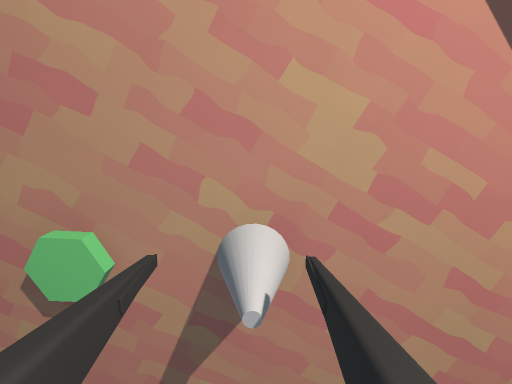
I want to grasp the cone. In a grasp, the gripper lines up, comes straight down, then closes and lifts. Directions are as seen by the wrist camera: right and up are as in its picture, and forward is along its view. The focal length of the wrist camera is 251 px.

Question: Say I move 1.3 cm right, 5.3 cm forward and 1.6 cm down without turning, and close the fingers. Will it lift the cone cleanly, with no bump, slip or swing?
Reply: Yes.

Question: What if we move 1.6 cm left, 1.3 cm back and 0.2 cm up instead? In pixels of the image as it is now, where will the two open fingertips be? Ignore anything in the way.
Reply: (102, 262) and (270, 263)

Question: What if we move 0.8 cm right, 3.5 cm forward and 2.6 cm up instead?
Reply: (195, 197) and (307, 199)

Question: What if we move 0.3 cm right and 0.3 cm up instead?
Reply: (163, 253) and (311, 255)

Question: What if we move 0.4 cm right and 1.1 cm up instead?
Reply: (165, 235) and (313, 236)

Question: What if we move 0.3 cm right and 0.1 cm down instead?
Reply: (163, 261) and (311, 262)

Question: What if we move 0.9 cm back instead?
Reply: (149, 265) and (309, 266)

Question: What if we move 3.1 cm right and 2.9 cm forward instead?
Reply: (233, 245) and (350, 246)

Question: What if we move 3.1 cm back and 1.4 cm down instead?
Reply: (119, 329) and (324, 331)
